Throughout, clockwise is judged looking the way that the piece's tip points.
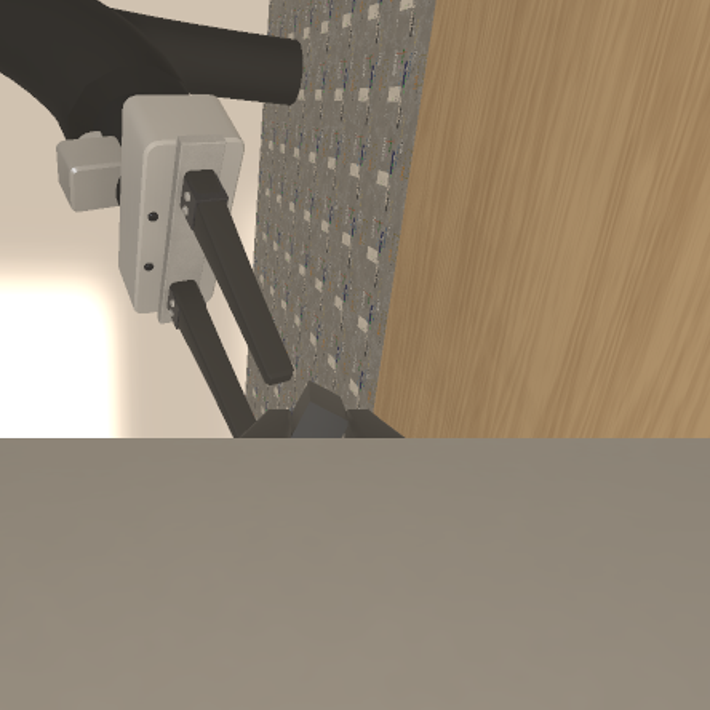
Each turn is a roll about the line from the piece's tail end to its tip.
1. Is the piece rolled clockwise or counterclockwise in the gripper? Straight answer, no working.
Clockwise
